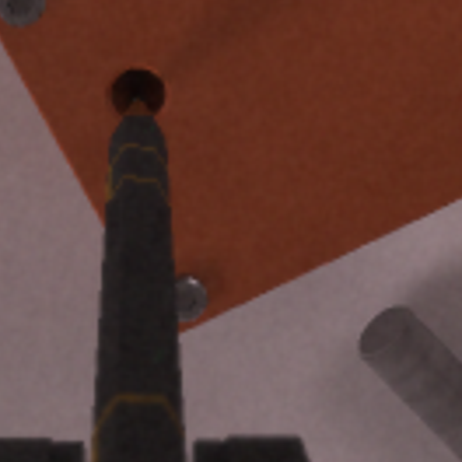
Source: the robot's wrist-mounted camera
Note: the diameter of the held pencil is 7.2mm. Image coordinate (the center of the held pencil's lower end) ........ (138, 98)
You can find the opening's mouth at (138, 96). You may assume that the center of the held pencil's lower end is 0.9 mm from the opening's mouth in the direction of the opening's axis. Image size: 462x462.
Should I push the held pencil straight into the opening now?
Yes. It's lined up and straight, so slide it straight in.
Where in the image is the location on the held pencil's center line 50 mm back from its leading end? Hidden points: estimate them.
(138, 244)
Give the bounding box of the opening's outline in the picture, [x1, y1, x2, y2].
[110, 69, 165, 122]
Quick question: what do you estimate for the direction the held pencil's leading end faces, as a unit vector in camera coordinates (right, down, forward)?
[0.00, -0.20, 0.98]
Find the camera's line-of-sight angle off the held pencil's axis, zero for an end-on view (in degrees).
17 degrees
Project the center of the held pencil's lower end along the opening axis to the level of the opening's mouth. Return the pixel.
(138, 96)
